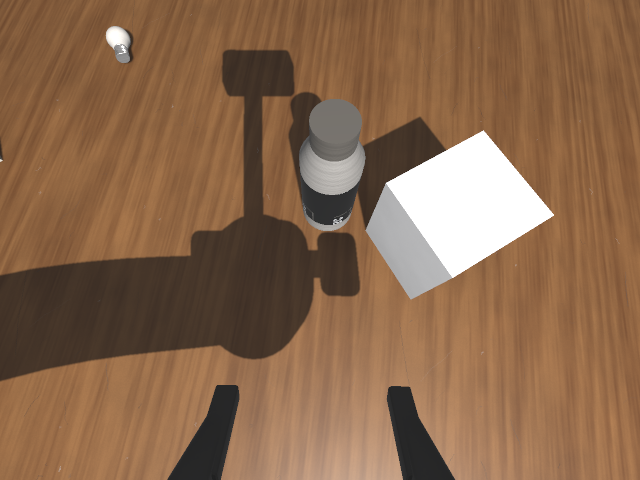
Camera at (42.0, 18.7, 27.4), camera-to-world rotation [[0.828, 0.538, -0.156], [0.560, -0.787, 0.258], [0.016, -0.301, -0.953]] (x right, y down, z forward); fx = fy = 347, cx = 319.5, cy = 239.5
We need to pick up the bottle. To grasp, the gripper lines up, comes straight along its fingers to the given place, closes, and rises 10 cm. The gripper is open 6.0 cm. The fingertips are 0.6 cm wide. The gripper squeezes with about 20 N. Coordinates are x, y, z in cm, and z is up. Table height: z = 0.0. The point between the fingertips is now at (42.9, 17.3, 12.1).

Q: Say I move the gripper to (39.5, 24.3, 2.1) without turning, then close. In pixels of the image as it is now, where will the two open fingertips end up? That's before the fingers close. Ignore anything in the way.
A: (289, 263) and (369, 264)

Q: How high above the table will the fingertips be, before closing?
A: 2.1 cm

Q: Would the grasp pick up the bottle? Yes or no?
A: No

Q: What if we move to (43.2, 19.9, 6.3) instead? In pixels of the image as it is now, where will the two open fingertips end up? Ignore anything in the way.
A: (292, 343) and (395, 344)

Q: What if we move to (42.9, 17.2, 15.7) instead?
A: (213, 408) and (408, 409)
